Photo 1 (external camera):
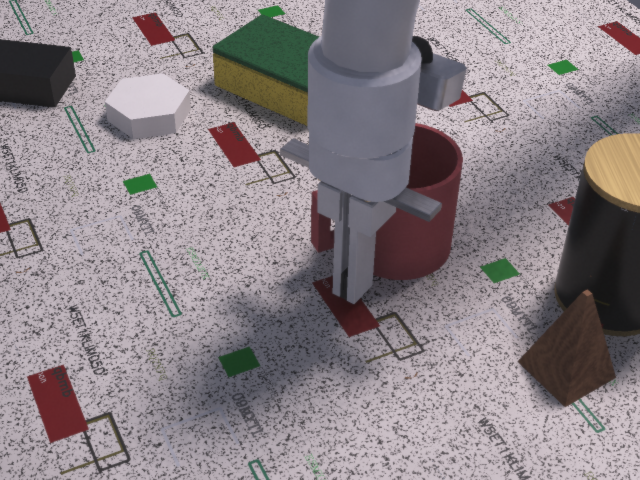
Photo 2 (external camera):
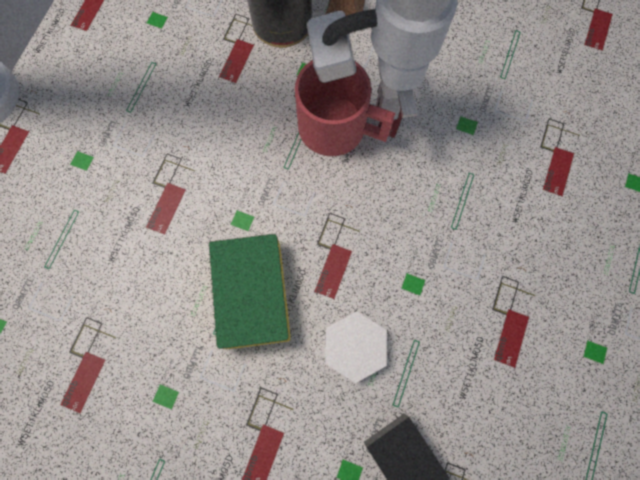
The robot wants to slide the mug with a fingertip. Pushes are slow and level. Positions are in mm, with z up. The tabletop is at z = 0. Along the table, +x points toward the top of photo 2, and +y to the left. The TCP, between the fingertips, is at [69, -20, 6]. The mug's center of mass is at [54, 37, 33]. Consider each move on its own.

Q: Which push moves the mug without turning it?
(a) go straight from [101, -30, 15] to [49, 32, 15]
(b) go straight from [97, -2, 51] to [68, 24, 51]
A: (b)
